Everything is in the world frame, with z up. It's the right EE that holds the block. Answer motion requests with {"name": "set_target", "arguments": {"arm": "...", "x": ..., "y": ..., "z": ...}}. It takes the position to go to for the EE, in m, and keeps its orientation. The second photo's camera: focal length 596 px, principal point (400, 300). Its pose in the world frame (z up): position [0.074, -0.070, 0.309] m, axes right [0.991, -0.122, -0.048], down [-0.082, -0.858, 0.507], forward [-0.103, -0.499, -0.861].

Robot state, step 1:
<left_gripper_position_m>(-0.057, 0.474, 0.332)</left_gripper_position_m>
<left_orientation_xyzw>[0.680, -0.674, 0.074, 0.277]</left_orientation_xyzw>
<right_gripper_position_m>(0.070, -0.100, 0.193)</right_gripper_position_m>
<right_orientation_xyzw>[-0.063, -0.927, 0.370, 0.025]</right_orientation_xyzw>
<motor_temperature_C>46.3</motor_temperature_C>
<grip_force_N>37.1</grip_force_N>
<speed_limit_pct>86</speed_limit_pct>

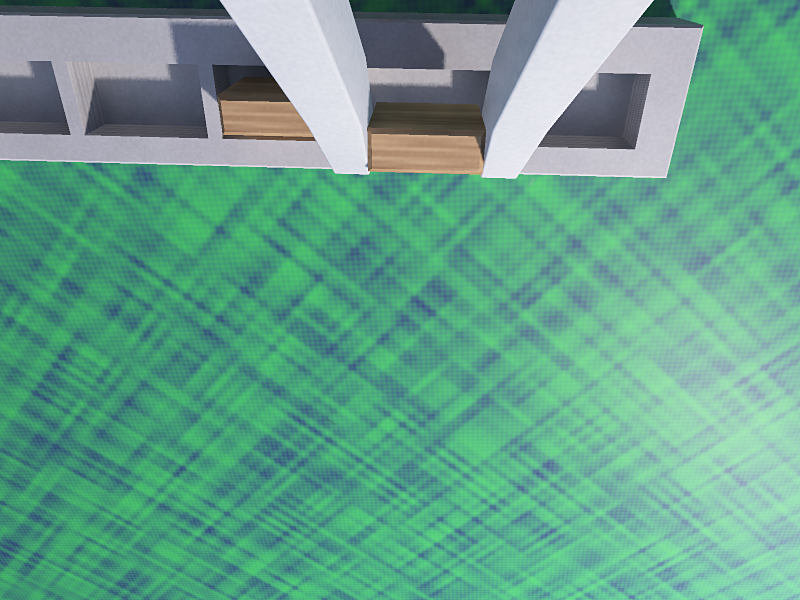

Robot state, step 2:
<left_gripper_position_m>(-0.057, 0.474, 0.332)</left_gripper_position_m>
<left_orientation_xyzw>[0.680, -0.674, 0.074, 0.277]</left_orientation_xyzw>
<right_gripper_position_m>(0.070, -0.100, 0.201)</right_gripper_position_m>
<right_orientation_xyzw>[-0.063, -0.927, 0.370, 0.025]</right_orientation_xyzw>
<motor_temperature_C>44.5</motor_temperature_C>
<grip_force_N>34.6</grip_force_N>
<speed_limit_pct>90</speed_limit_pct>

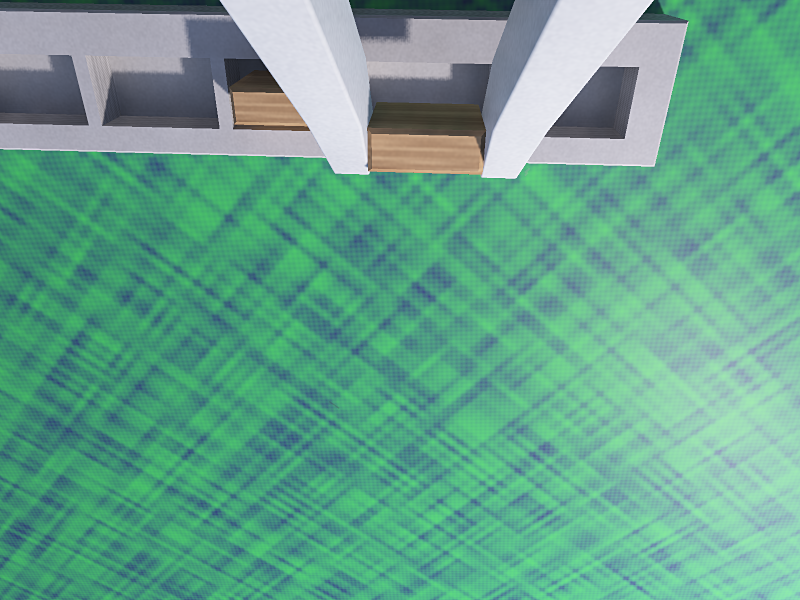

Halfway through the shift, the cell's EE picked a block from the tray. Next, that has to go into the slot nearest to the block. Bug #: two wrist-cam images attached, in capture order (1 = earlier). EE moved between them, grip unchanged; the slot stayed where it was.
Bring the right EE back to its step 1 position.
{"name": "set_target", "arguments": {"arm": "right", "x": 0.070, "y": -0.100, "z": 0.193}}
